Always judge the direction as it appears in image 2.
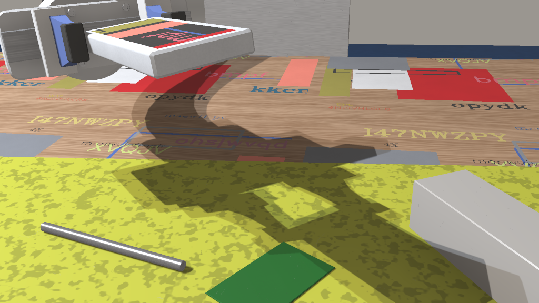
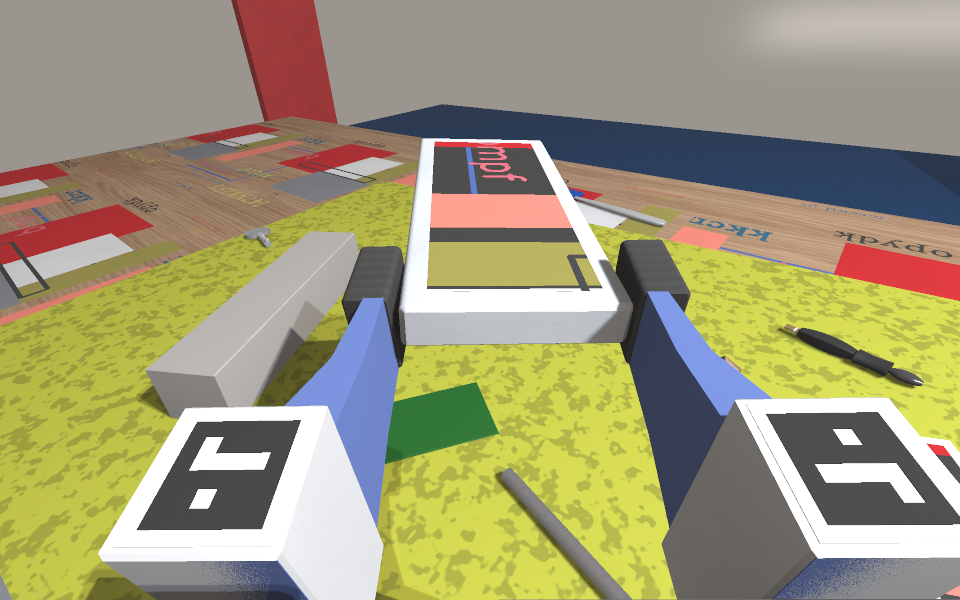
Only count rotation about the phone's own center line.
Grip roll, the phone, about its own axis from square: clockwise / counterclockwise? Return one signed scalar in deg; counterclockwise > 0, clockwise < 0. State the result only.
-4
